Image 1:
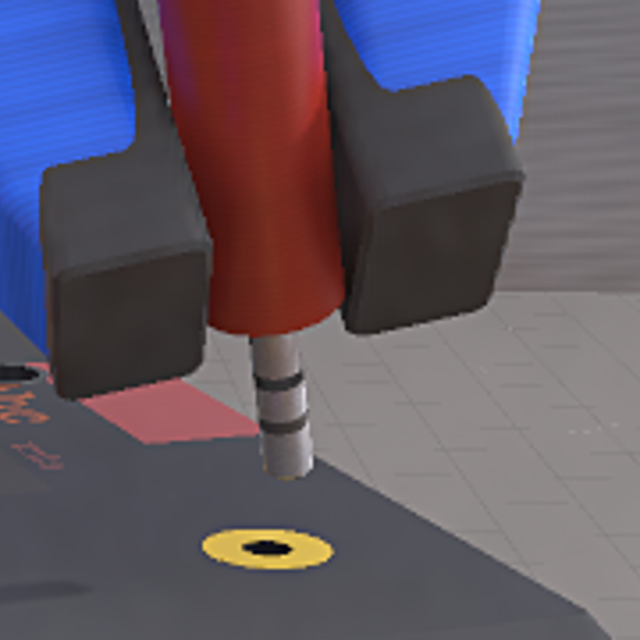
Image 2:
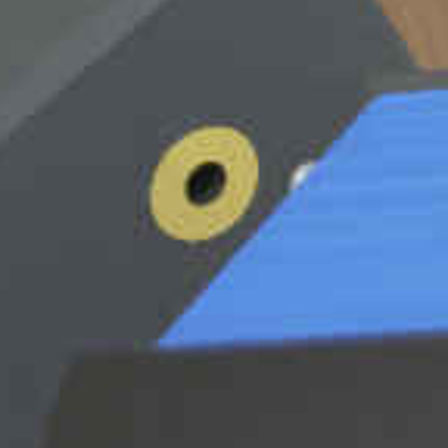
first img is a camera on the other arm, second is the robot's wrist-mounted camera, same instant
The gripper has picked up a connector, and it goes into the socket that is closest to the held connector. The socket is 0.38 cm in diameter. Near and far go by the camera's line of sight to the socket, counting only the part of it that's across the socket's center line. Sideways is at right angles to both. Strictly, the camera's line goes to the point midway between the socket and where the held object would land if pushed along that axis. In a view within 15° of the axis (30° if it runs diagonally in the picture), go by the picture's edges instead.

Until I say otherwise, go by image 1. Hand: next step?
Swing the connector's tail end 8 deg to the right and 16 deg away from the viewer, pivoting on its tip. Move the connector 1 mm to the left and 5 mm away from the viewer. Then slide it straight in.
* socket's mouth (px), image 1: (267, 548)
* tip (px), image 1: (288, 471)
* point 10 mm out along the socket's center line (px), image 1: (274, 419)
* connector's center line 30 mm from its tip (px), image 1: (246, 84)
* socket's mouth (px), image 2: (205, 183)
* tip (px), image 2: (300, 180)
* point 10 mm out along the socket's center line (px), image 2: (266, 228)
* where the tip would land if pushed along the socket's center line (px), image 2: (254, 151)
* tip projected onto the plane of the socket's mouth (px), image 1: (283, 569)
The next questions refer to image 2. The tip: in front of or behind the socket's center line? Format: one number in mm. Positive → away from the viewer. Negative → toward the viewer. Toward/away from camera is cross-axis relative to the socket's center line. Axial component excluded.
2
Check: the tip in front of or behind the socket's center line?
behind
